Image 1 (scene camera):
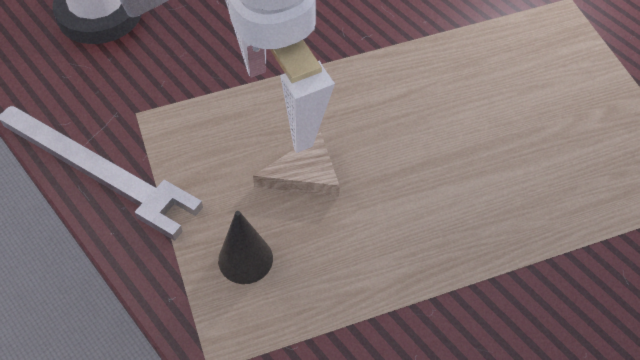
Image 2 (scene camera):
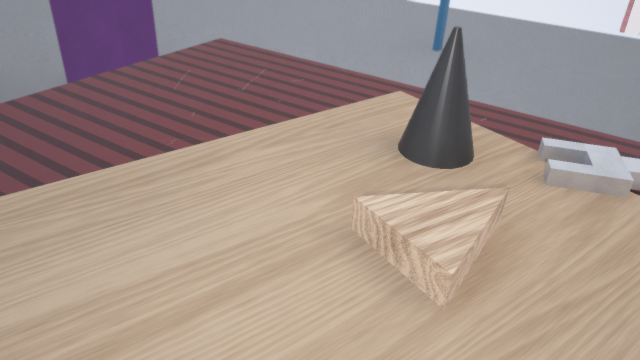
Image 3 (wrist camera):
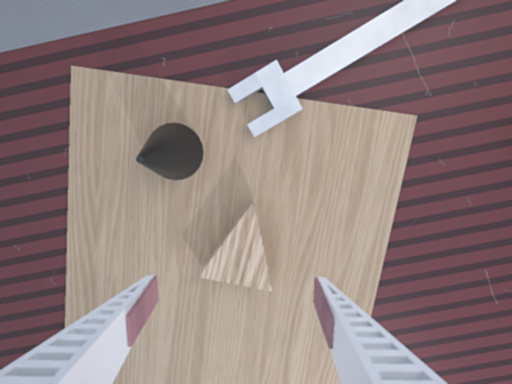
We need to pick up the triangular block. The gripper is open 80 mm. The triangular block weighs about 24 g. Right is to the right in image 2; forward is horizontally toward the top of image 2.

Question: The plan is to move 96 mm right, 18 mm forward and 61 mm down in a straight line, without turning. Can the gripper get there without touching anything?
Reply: Yes.
